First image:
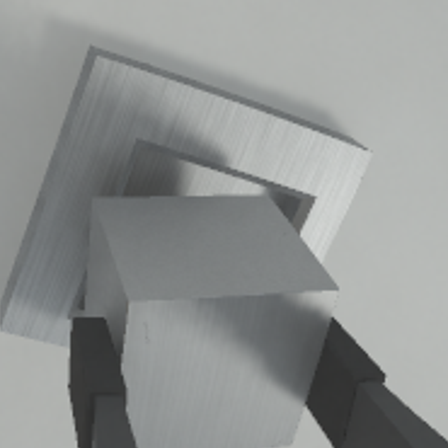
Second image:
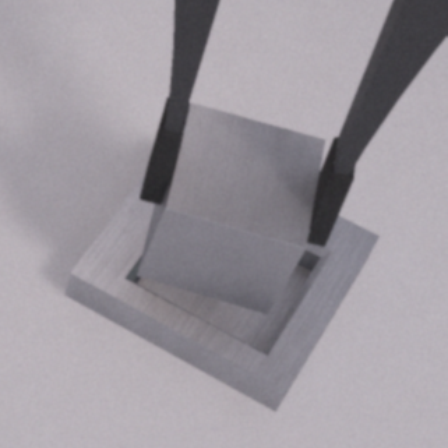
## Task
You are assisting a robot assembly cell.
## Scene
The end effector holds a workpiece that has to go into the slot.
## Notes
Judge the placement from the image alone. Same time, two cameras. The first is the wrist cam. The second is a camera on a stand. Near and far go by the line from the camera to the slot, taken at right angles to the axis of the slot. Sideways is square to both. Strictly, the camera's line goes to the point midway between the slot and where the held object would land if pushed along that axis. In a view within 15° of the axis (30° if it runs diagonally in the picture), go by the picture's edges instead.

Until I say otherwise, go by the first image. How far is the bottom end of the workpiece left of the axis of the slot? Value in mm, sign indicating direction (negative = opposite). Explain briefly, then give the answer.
Leading end at (172, 274), slot at (192, 258)
Gap along the axis ≈ 7.4 mm
Pushed straight in, it lands at (165, 257)
Its miss has a component of 24.5 px left
Scale that way ≈ 4.67 px/mm
Offset = 24.5 / 4.67 = 5.2 mm
Answer: 5.2

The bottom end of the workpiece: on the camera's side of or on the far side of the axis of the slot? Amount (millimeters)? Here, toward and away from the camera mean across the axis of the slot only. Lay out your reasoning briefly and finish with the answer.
The first image: leading end at (172, 274), slot at (192, 258)
The second image: leading end at (213, 242), slot at (229, 265)
Let g be the gap along the axis, d the offset away from the first image's camera, and s the offset to the right in the first image
s ≈ -5.3 mm
In the first image it looks 0.8 mm out along the axis: 0.51 g + 0.86 d + 0.03 s = 0.8
In the second image it looks 4.3 mm out along the axis: 0.63 g - 0.62 d + 0.47 s = 4.3
Solving: g = 7.5 mm, d = -3.3 mm
Answer: 3.3 mm to the camera's side

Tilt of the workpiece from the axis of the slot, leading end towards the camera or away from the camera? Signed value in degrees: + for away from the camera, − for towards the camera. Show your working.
Leading end at (172, 274)
30 mm back along its center line: (213, 367)
If it were straight, that would be at (209, 356)
The difference has a component of 12.9 px away from the camera
At about 4.54 px/mm, that's 12.9 / 4.54 = 2.8 mm
Its tail end leans asin(2.8 / 30) = 5° that way, so its leading end points towards the camera
Answer: -5

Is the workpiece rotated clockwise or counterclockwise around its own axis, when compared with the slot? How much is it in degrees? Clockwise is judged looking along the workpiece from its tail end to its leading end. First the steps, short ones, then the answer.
Across its leading end, its midline runs from (86, 277) to (253, 270)
Matched to the slot, that would run from (92, 254) to (245, 291)
So it's rolled about 17° counterclockwise
Answer: 17° counterclockwise

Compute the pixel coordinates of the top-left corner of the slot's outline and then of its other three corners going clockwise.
(142, 150), (305, 202), (233, 351), (77, 313)

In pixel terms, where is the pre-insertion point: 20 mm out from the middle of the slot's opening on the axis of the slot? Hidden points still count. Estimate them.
(217, 305)

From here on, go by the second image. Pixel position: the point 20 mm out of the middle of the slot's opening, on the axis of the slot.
(246, 221)

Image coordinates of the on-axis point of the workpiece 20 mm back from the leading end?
(232, 203)

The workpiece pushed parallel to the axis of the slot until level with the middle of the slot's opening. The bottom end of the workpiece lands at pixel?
(207, 258)
